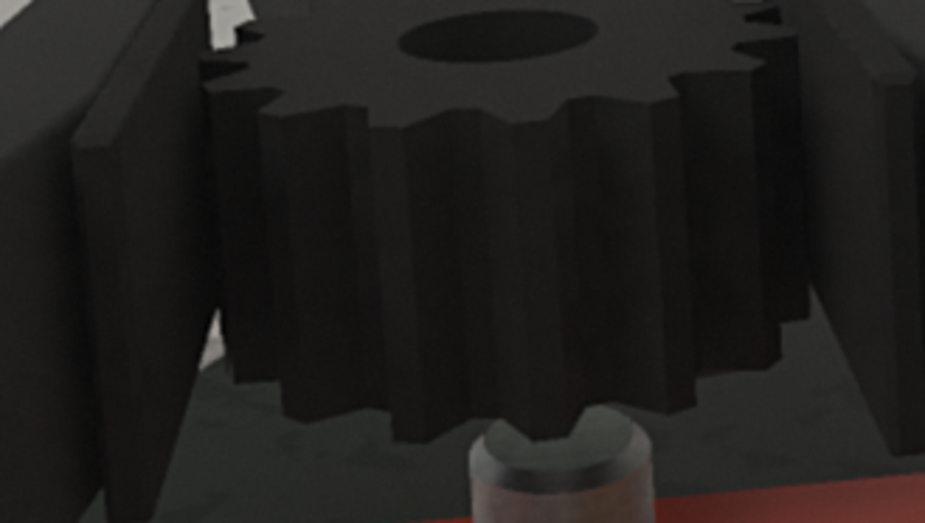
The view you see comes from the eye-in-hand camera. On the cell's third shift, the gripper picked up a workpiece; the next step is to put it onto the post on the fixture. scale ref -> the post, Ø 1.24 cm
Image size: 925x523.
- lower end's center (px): (516, 309)
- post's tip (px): (558, 435)
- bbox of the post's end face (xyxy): [484, 402, 634, 471]
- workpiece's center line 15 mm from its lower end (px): (501, 93)
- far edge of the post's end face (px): (556, 402)
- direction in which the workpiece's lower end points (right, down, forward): [0.06, 0.99, 0.11]
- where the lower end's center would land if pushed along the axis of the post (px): (524, 437)
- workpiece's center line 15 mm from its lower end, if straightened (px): (501, 93)

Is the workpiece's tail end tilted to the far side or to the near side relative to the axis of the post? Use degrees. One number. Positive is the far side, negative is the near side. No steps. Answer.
0
